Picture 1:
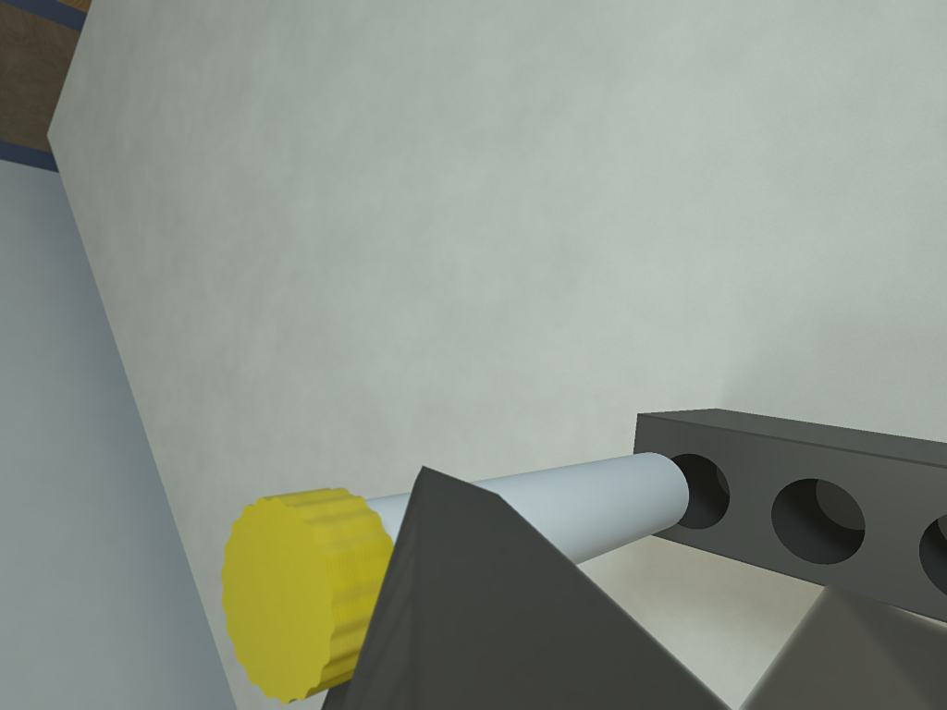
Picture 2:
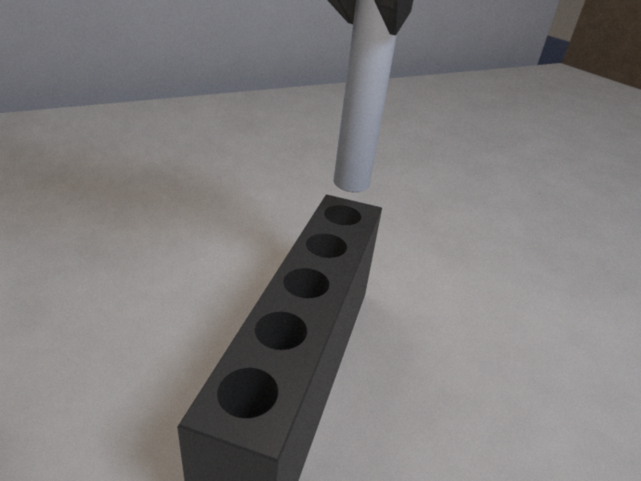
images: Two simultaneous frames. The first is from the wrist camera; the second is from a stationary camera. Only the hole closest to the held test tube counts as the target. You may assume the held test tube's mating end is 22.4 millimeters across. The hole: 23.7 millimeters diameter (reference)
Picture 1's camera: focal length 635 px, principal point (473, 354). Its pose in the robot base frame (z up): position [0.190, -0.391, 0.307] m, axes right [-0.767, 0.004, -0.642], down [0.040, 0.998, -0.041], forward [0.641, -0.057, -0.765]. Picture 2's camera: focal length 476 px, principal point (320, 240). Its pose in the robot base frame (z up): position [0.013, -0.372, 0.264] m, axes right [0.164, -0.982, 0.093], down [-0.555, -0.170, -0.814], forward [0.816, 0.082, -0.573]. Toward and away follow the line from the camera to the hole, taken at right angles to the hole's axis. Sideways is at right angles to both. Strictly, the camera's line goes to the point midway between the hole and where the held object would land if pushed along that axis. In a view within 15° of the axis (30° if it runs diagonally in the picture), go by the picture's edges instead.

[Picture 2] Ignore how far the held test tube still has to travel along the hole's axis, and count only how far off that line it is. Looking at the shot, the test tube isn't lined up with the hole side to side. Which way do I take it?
Left
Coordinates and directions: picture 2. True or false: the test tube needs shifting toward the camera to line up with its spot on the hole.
True
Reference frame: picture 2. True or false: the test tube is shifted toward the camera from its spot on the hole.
False
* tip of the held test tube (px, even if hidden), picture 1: (652, 490)
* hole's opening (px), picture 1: (691, 491)
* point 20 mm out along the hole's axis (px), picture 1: (665, 499)
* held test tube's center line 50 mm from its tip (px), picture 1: (563, 515)
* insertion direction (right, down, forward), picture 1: [0.64, 0.04, 0.77]
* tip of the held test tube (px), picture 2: (351, 184)
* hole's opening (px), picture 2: (342, 215)
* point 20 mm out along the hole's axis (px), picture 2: (346, 187)
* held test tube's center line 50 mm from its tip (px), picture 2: (363, 104)
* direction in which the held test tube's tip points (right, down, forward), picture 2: [-0.10, 0.81, 0.58]
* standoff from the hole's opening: 21 mm
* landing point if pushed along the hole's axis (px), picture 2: (347, 212)
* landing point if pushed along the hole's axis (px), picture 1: (680, 482)
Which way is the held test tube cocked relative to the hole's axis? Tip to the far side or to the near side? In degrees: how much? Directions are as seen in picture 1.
0°
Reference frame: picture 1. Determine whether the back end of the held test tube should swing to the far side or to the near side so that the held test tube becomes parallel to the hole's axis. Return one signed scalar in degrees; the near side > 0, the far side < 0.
0
